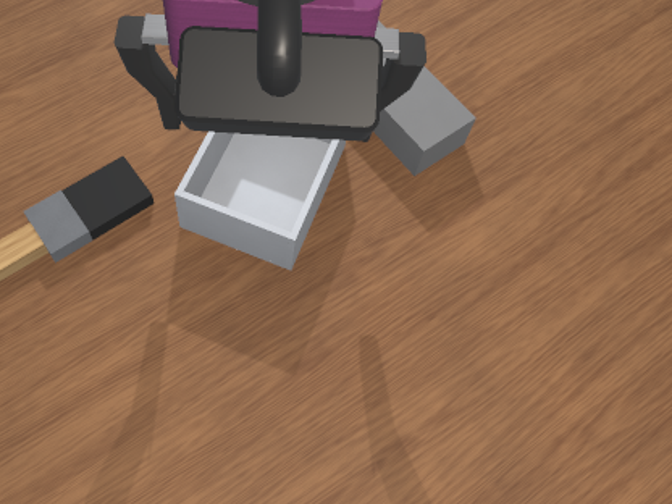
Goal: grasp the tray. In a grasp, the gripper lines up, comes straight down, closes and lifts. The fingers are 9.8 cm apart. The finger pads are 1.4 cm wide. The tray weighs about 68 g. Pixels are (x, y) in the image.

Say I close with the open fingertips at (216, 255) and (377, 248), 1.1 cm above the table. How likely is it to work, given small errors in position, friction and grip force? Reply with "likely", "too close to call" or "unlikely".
unlikely
